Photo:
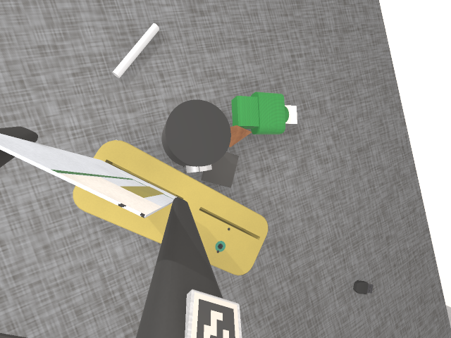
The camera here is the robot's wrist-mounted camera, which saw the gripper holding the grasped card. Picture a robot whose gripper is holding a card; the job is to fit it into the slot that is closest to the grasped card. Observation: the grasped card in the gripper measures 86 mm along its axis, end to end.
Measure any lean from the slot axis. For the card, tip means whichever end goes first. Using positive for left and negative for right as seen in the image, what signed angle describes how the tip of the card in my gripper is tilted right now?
-13.7°
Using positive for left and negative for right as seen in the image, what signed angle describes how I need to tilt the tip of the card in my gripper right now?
13.7°
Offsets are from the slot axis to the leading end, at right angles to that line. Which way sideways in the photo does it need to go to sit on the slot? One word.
right
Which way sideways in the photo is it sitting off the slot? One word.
left
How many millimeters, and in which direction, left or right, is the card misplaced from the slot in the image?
3.4 mm, left
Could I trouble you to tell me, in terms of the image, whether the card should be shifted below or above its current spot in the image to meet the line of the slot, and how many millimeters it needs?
Below, 1.4 mm
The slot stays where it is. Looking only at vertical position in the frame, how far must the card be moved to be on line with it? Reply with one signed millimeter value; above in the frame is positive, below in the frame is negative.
-1.4 mm
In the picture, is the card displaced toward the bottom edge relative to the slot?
No
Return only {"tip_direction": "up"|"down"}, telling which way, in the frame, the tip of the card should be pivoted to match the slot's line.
{"tip_direction": "up"}
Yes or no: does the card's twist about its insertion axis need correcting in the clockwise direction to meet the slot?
Yes
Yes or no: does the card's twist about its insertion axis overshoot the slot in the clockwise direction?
No
